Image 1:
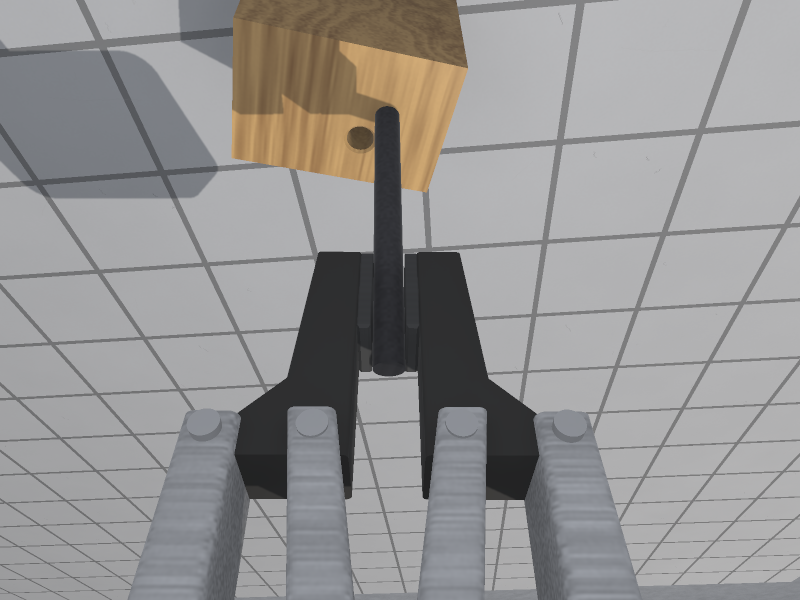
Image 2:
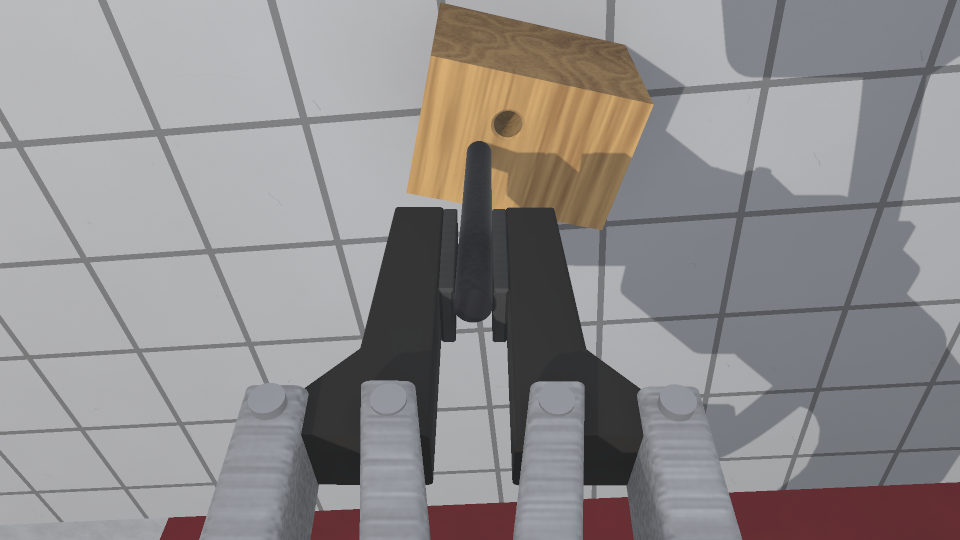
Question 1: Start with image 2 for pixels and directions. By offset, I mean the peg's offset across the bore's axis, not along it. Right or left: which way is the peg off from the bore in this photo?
It's off to the left.
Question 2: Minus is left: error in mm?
-7.1 mm
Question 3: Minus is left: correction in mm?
7.1 mm
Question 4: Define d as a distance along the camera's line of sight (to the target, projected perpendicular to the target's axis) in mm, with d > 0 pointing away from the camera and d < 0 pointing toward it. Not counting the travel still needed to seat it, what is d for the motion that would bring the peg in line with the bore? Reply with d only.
-6.7
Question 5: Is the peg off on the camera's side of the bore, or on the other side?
the other side
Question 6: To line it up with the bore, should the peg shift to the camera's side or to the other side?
the camera's side
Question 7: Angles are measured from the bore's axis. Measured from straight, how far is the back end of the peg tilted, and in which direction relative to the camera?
8°, toward the camera
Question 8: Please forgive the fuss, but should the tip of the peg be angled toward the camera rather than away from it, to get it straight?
Yes
